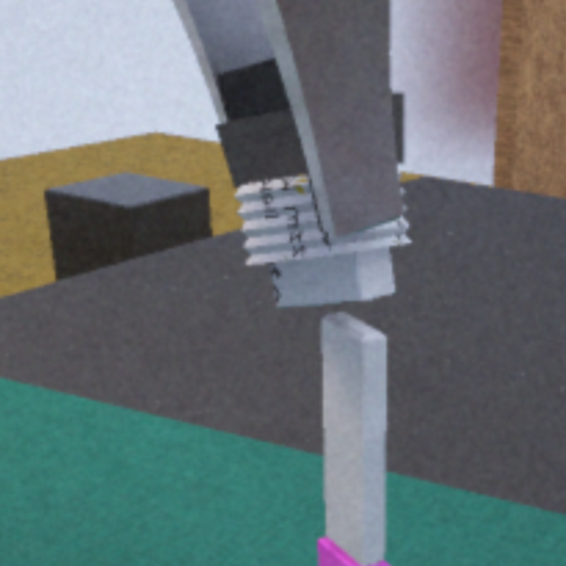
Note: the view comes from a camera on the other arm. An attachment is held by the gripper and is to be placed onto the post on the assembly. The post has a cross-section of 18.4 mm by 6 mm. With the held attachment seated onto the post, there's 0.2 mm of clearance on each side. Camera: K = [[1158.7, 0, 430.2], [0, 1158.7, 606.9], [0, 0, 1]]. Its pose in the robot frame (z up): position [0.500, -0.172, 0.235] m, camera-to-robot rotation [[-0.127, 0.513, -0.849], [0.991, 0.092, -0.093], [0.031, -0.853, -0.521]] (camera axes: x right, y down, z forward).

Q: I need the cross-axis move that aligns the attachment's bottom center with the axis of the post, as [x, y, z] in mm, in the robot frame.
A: [2.4, 4.4, 0.0]
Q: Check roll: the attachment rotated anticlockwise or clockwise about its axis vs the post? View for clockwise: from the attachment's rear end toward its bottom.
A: anticlockwise
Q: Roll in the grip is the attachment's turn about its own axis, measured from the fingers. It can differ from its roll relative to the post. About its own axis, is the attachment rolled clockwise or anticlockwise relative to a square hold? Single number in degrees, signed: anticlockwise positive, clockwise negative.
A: 28
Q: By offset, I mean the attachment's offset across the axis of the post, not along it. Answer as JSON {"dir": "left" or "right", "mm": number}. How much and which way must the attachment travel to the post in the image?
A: {"dir": "right", "mm": 3.9}
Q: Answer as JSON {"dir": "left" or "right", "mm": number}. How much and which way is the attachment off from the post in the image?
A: {"dir": "left", "mm": 3.9}
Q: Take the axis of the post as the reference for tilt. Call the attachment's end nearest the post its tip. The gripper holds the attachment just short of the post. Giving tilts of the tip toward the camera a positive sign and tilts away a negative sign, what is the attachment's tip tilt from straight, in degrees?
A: +13°
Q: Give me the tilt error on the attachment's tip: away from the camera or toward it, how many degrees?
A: Toward the camera, 13°
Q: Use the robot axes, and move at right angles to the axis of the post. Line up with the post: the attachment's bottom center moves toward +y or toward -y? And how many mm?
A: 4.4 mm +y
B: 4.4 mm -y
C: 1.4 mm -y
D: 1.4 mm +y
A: A
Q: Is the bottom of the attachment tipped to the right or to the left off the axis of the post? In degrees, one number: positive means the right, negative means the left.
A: 8
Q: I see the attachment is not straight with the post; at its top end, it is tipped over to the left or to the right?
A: It is tipped to the left.
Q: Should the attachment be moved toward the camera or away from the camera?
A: toward the camera
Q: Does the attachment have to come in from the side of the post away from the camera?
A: Yes
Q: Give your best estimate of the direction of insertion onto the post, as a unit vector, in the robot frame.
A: [0.00, 0.00, -1.00]
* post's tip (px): (353,322)
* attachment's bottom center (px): (335,301)
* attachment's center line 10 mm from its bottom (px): (328,253)
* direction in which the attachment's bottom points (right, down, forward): [0.13, 0.94, 0.32]
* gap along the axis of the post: 3.8 mm
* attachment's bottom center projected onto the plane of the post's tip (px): (335,317)
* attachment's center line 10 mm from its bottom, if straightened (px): (335,254)
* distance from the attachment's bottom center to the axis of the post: 5.1 mm
